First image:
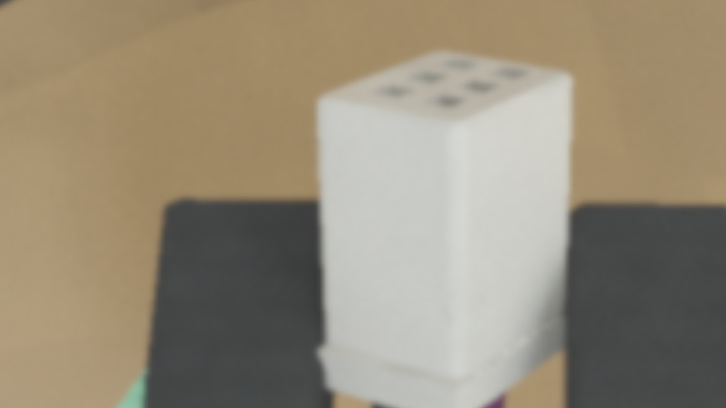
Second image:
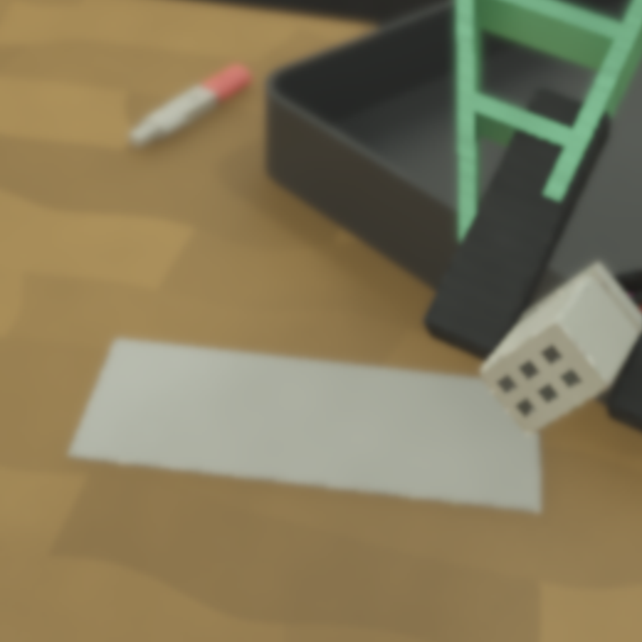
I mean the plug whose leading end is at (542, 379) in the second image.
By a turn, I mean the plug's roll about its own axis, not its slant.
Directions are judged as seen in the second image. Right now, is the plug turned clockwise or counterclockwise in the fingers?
Clockwise
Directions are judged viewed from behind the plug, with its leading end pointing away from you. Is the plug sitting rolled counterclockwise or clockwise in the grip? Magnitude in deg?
Counterclockwise, 31.2 degrees
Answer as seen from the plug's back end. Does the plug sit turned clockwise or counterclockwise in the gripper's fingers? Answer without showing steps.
Counterclockwise
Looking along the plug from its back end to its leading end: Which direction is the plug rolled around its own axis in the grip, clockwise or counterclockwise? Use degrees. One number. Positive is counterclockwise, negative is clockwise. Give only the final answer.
31.2
